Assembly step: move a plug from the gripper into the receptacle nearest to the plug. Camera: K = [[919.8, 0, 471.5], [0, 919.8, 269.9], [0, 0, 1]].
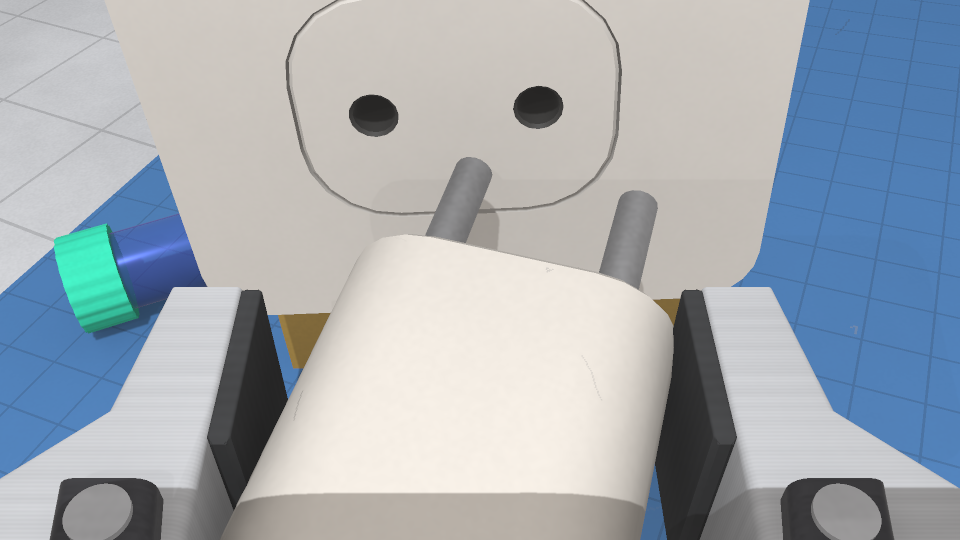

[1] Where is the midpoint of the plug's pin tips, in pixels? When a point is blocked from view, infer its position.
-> (555,184)

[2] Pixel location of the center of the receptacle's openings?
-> (455,111)

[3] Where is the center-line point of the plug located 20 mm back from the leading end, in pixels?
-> (509,322)

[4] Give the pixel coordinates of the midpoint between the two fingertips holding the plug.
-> (471,362)

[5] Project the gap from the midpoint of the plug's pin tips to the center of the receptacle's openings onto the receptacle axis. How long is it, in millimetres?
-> 7 mm

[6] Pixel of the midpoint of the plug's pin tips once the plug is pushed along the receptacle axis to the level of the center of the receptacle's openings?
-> (551,149)

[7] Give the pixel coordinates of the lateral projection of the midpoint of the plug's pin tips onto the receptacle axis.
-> (454,146)

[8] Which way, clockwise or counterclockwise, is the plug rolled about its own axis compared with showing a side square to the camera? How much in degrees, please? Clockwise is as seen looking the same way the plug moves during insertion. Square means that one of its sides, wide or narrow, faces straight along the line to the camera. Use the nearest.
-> 10° counterclockwise

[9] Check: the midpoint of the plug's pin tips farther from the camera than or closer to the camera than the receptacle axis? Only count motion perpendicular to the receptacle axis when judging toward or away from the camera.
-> Farther

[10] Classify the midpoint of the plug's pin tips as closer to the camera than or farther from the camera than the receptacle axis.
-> Farther

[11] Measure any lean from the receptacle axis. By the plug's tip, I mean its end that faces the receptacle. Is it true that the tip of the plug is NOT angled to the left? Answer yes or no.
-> yes

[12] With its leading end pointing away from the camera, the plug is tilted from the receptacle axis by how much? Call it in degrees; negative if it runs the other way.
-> -8

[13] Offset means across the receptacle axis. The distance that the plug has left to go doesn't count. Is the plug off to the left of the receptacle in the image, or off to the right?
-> It's off to the right.

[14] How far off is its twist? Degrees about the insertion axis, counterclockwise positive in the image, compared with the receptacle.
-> -4

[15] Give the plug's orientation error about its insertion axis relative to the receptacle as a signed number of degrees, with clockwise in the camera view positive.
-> 4°
